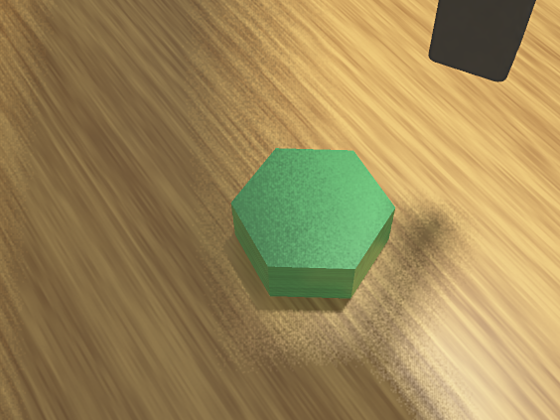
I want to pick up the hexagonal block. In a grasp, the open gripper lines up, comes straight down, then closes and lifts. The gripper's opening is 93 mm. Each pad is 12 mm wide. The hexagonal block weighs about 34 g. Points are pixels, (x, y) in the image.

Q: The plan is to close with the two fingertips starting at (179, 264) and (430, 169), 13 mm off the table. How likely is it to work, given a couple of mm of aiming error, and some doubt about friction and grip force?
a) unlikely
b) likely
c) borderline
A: b
